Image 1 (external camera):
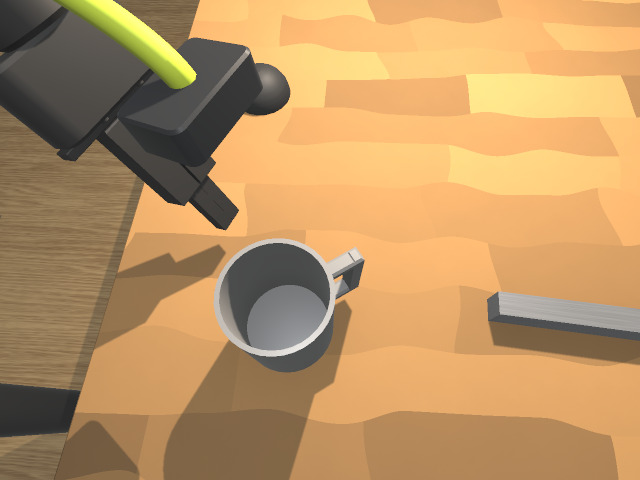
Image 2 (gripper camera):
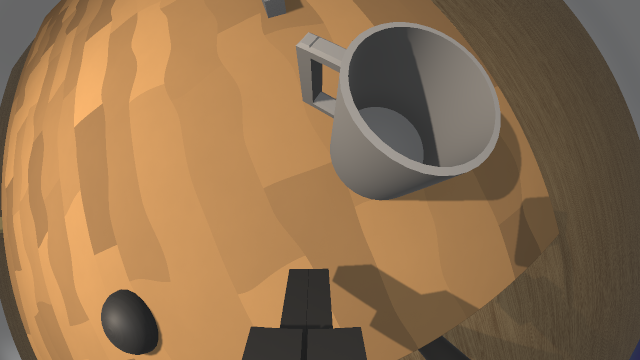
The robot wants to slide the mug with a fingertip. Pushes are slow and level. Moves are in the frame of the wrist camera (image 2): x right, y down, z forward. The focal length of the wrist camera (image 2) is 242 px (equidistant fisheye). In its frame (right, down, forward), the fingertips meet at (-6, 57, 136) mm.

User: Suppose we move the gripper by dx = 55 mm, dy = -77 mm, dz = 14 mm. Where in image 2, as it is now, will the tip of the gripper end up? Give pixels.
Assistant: (395, 148)

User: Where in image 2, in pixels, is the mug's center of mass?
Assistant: (386, 125)

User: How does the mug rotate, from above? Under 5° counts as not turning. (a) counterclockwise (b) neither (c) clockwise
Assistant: a

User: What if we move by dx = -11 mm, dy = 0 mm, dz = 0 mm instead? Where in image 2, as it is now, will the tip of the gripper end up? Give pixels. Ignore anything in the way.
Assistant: (290, 275)

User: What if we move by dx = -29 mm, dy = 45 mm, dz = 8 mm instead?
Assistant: (268, 326)
